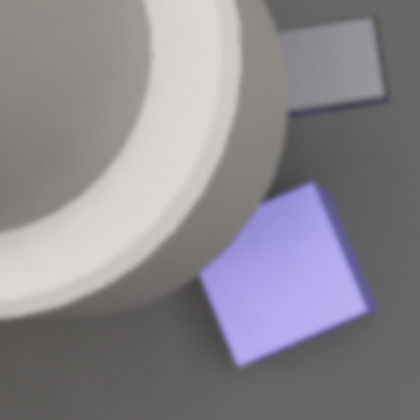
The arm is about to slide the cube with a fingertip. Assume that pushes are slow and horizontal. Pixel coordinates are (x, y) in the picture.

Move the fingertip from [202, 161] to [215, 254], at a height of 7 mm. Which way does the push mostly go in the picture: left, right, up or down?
down

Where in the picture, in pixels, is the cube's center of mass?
[285, 275]

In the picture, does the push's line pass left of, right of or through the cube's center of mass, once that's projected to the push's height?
Left of it

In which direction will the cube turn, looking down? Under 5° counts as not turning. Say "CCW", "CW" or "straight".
CCW
